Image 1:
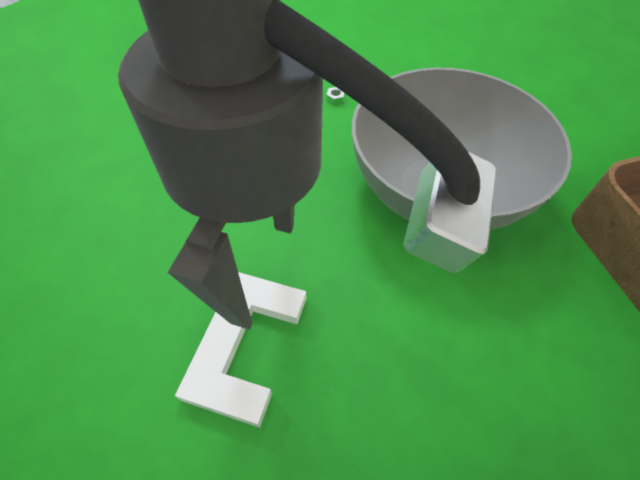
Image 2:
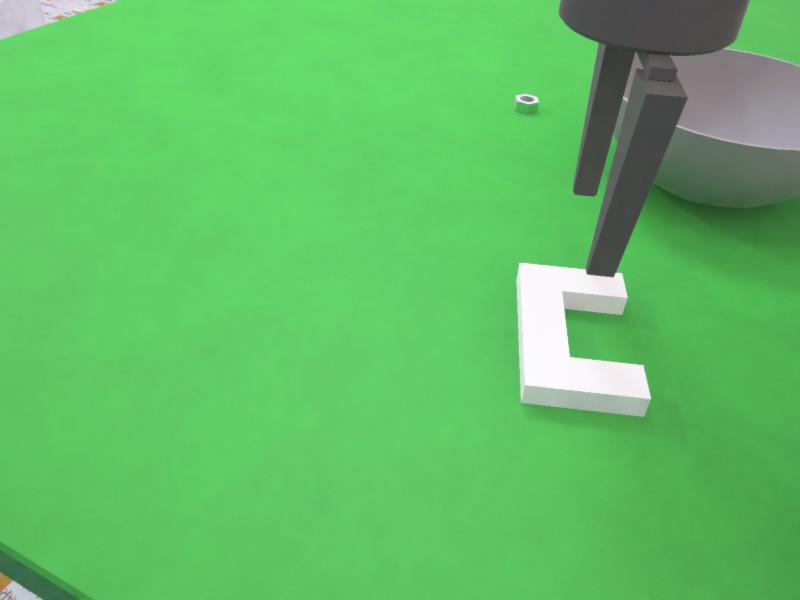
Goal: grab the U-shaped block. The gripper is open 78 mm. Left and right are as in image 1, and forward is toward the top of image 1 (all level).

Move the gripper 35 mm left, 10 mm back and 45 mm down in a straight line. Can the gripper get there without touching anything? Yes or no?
No
